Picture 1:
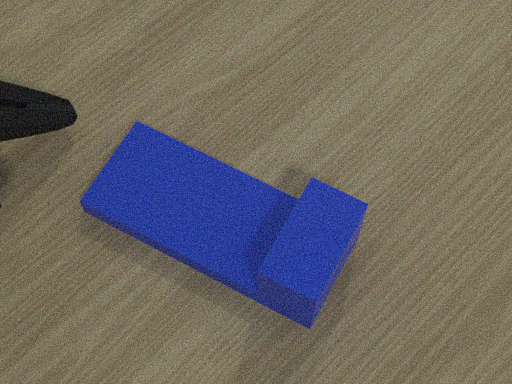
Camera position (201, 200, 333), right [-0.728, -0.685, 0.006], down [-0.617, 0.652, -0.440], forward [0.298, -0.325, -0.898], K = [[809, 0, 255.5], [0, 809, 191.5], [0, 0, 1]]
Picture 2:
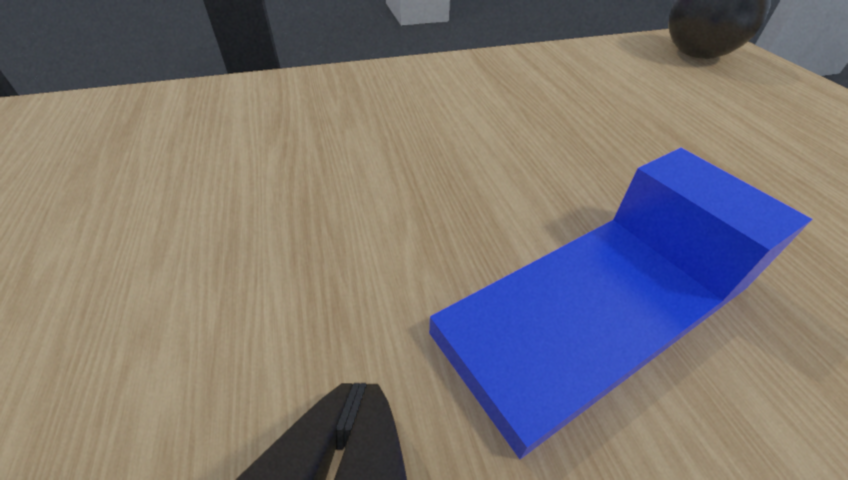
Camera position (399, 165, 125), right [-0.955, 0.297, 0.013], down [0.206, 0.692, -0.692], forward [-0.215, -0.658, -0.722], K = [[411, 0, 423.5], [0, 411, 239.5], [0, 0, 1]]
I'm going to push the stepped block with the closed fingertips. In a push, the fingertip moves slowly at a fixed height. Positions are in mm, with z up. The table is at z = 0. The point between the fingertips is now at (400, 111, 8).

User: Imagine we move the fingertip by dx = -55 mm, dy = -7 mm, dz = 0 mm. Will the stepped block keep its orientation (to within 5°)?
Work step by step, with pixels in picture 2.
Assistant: The push goes from (360, 391) to (520, 324).
In picture 2, it goes mostly right.
The center of mass is at (636, 271). Projected to the push's height, it's at (632, 278).
The push's line passes through the center of mass.
Pushing right, through the center of mass, slides it with almost no turn.
Answer: Yes

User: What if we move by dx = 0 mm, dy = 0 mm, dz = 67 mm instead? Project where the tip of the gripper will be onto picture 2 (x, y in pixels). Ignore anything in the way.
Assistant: (322, 227)
